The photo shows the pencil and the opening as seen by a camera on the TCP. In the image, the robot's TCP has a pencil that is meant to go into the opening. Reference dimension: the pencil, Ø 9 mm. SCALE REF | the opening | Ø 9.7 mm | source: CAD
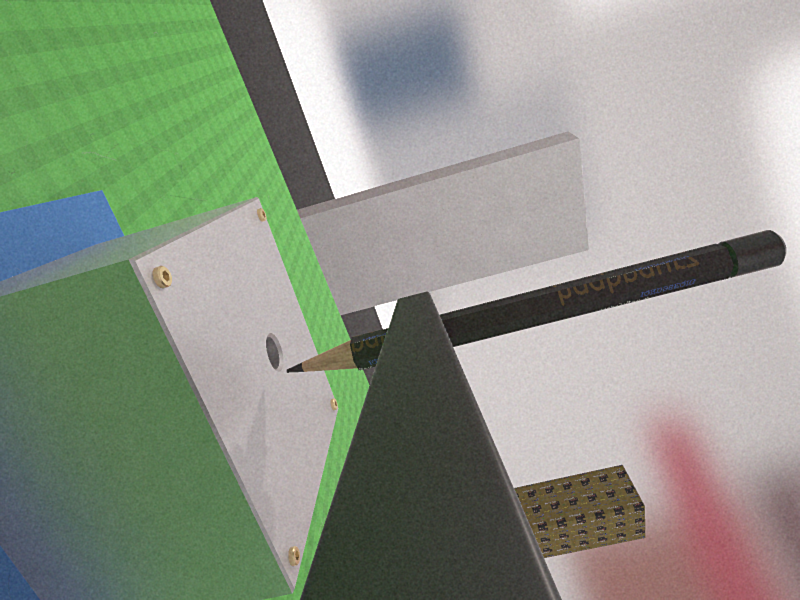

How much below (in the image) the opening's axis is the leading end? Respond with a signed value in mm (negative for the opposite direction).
5.8

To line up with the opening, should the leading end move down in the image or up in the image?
Up

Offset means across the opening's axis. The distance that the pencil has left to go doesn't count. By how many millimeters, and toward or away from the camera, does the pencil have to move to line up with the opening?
10.5 mm away from the camera.

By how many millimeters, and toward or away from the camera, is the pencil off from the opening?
10.5 mm toward the camera.

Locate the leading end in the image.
x=287, y=371

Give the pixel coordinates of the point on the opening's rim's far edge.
x=281, y=351

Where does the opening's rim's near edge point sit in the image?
x=268, y=353

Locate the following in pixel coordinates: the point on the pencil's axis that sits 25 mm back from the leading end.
x=377, y=348

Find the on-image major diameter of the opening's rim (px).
34

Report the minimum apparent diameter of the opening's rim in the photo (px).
13

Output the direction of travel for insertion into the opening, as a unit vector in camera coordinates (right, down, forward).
[-0.96, 0.25, 0.10]

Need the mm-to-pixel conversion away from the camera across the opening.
1.3

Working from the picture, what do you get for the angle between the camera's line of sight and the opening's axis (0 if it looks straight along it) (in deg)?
68

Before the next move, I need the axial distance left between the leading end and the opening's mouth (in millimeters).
6.1

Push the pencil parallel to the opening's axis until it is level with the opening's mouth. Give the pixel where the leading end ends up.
x=265, y=376
